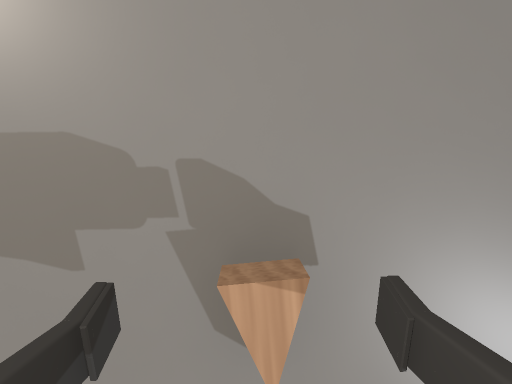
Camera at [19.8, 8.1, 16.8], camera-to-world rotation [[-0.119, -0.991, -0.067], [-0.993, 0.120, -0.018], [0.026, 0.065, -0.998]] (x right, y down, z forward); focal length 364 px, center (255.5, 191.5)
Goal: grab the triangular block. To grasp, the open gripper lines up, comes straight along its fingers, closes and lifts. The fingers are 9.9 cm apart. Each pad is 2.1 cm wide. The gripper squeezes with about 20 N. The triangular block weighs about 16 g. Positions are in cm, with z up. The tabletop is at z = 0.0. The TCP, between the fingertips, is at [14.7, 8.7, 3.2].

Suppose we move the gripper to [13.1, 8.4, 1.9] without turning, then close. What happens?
It's held firmly, and lifts cleanly.
